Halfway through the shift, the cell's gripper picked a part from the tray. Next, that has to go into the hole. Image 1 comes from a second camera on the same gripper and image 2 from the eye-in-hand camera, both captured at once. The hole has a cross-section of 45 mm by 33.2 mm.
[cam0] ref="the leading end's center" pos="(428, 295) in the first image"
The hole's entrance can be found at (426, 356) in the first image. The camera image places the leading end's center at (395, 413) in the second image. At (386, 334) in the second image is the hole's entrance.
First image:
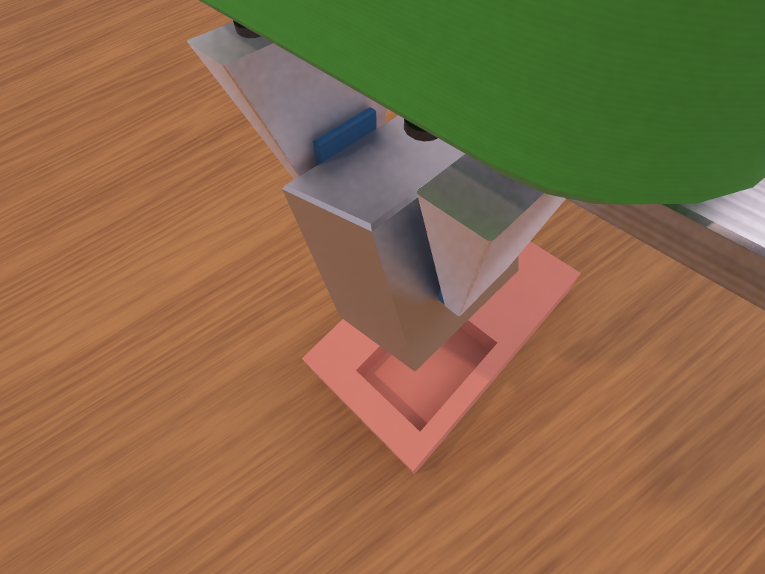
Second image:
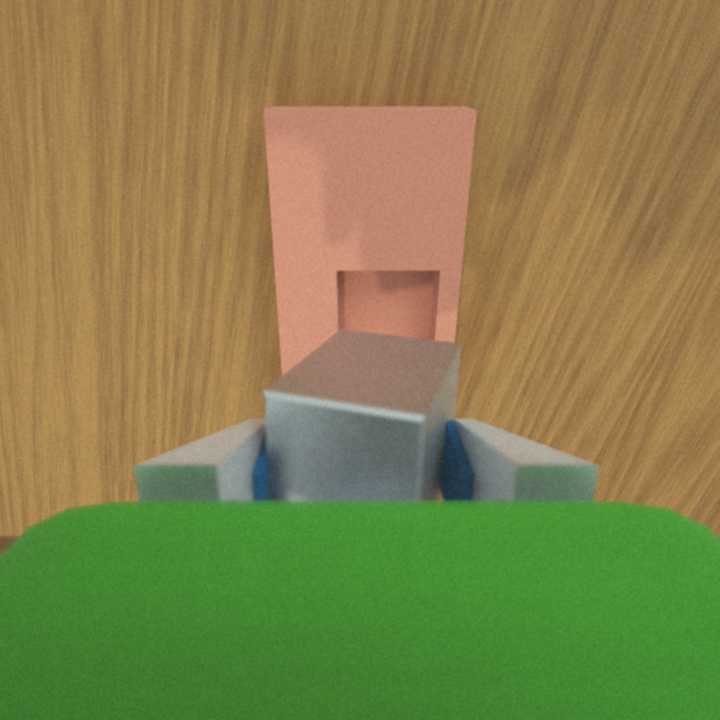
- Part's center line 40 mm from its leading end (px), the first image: (399, 167)
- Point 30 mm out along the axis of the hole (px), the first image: (426, 327)
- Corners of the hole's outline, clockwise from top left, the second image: (336, 270), (440, 270), (430, 391), (338, 391)
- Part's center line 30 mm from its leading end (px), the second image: (360, 471)
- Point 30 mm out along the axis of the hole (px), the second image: (391, 378)
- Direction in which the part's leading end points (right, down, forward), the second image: [0.32, -0.32, 0.89]
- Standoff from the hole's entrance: 50.6 mm
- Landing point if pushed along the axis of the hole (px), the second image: (385, 330)
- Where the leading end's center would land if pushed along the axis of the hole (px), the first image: (428, 353)
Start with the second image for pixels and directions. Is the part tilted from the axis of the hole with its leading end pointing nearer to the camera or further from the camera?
Further
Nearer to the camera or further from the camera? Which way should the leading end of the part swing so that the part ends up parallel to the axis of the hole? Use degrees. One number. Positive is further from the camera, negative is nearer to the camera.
-10.5
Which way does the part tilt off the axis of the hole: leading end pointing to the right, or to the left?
Right
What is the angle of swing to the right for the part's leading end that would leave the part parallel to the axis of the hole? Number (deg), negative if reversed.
-17.1
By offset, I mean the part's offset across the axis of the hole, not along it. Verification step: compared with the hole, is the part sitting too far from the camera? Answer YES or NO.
NO
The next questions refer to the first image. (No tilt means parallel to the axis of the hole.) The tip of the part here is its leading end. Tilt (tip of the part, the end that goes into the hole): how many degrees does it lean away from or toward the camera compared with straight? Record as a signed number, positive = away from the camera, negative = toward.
-18.1°
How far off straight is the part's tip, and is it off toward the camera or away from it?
18.1°, toward the camera
